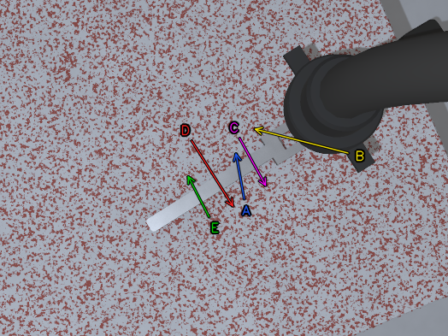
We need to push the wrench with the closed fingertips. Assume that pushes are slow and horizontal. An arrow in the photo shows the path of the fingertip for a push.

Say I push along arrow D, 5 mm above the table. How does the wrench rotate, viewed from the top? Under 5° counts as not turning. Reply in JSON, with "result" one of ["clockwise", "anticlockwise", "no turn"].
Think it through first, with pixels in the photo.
The push goes from (191, 140) to (232, 205).
In the photo, it goes mostly down.
The center of mass is at (230, 176).
The push's line passes left of the center of mass.
Pushing down, left of the center of mass, turns it counterclockwise.
Answer: {"result": "anticlockwise"}
